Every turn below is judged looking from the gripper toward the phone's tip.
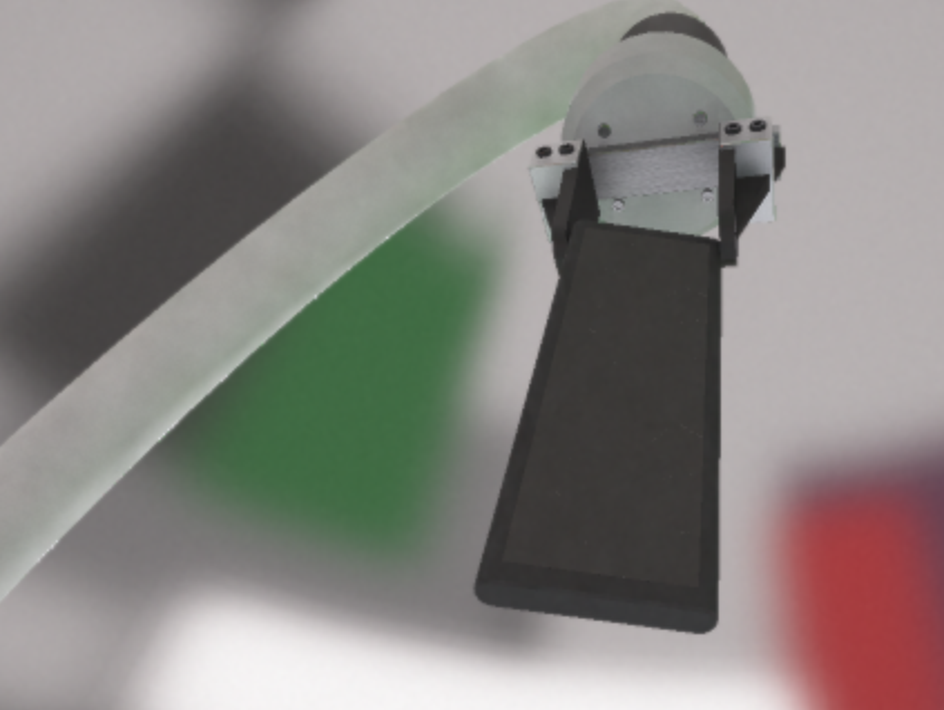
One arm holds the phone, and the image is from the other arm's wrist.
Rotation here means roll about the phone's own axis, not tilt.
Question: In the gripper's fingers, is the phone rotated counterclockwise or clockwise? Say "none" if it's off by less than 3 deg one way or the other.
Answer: Counterclockwise
